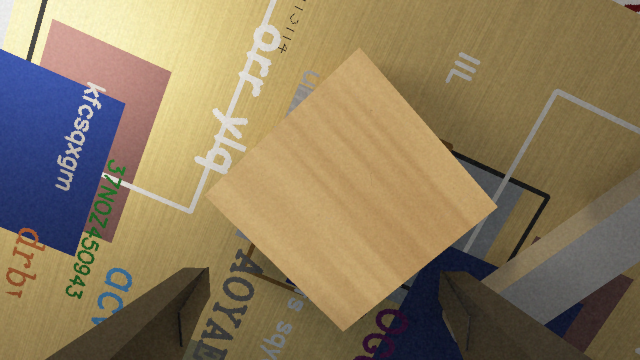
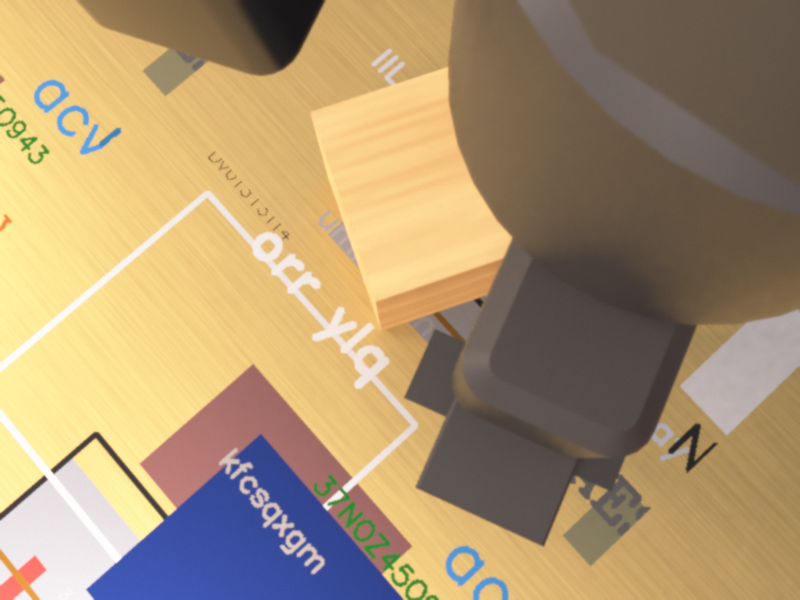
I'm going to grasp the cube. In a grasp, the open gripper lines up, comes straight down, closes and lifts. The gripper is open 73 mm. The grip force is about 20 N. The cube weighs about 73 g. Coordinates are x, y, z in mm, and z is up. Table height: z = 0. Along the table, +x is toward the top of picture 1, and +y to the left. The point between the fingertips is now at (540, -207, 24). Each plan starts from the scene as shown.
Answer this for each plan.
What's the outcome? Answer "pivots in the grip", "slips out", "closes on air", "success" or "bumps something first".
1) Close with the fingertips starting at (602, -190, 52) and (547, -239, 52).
closes on air
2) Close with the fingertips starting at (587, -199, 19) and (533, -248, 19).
bumps something first
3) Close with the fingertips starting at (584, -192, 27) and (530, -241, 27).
bumps something first
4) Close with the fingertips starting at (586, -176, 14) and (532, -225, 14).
success
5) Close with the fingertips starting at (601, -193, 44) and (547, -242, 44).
success
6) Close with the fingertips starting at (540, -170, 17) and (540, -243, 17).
slips out
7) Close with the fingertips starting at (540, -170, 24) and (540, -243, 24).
slips out
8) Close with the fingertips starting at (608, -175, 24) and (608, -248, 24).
slips out
